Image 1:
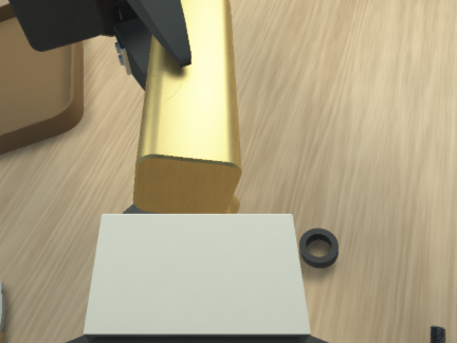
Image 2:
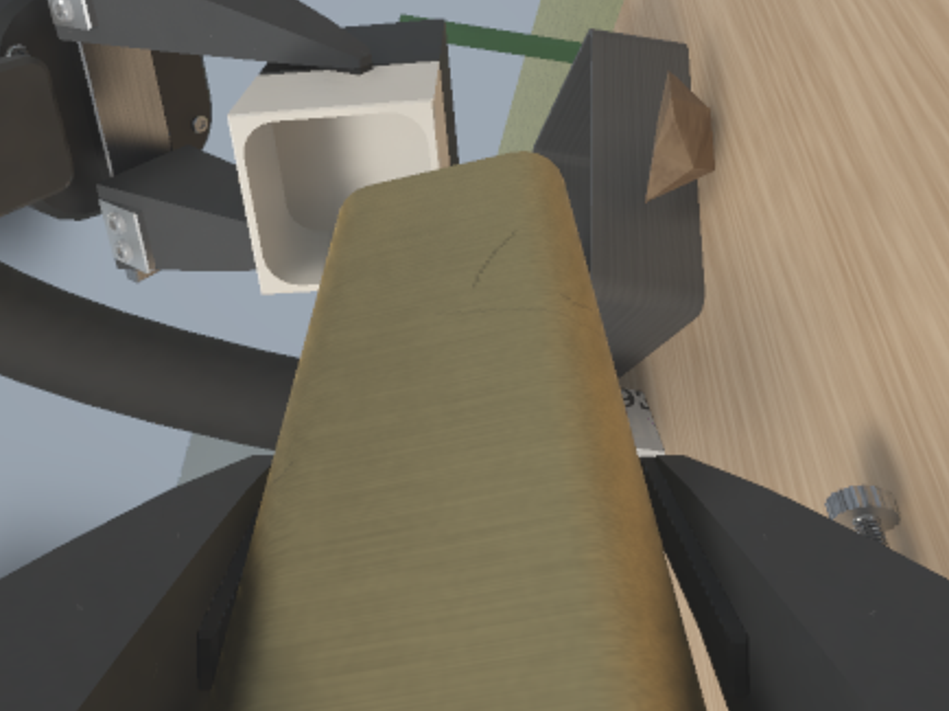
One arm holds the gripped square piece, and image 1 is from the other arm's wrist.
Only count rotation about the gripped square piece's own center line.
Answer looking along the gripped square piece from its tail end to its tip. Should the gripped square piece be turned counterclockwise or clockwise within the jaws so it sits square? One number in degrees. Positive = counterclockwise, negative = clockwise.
-13
